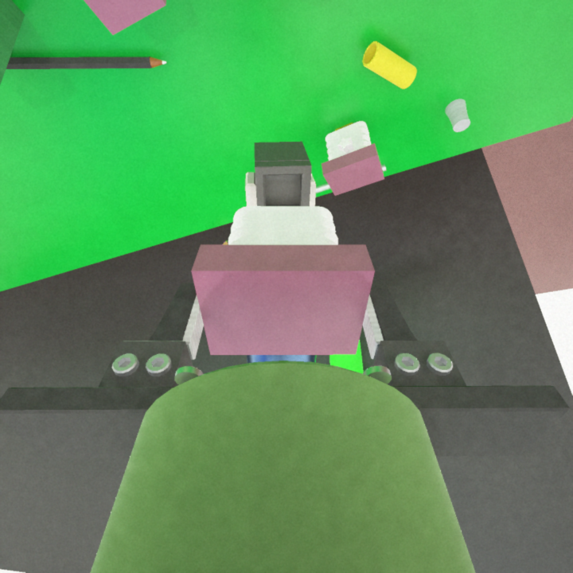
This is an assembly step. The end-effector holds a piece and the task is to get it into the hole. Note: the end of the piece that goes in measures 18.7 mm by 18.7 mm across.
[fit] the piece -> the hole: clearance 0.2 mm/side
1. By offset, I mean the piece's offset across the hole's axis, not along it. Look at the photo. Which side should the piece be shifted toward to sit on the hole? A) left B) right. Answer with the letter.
B
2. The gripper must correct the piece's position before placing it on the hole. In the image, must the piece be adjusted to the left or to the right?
To the right
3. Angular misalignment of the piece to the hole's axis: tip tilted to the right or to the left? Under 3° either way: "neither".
right
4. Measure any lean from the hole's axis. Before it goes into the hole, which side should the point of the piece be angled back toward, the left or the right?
It should be angled back toward the left.
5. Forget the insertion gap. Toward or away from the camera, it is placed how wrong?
Too much toward the camera
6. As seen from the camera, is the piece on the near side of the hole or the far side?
near
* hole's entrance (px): (283,193)
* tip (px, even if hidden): (283,225)
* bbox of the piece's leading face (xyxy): [264, 208, 301, 240]
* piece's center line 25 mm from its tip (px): (283,258)
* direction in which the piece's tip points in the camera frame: [-0.01, -0.64, 0.76]
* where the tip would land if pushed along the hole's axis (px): (278,192)
